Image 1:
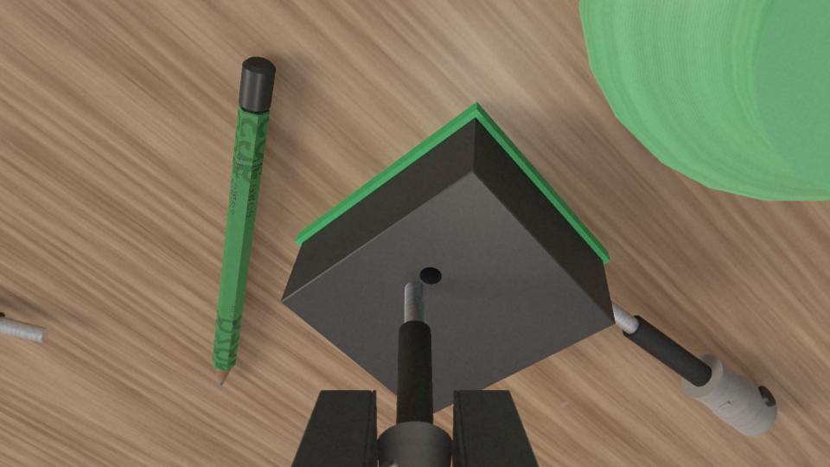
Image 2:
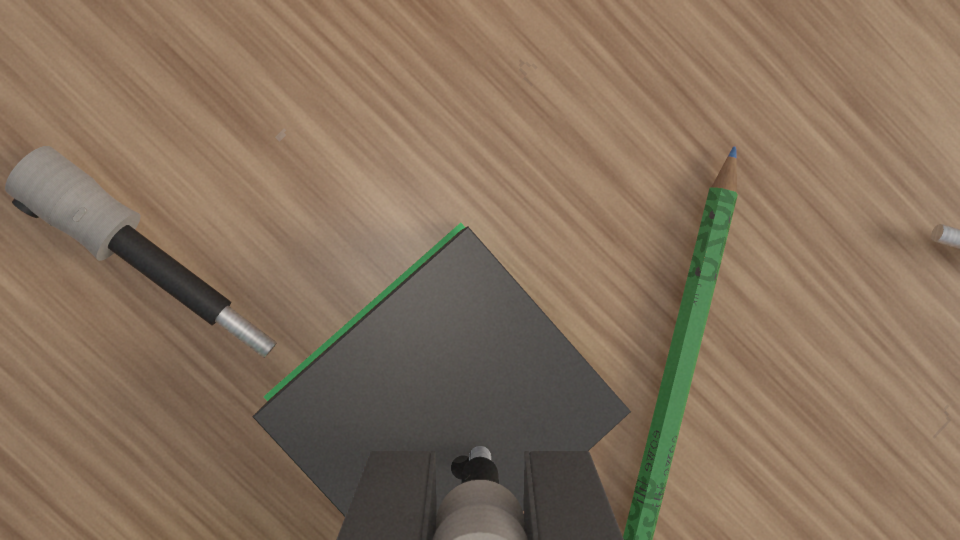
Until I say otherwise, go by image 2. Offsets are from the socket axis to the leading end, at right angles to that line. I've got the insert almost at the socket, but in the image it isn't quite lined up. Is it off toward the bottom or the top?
top
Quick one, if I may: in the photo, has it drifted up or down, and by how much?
Up, 3 mm
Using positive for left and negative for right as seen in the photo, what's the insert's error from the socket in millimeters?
-4 mm
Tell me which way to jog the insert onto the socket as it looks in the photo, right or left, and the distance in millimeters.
Left, 4 millimeters
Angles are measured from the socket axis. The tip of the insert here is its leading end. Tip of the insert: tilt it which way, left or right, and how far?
5° to the left
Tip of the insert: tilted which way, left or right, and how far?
5° to the right
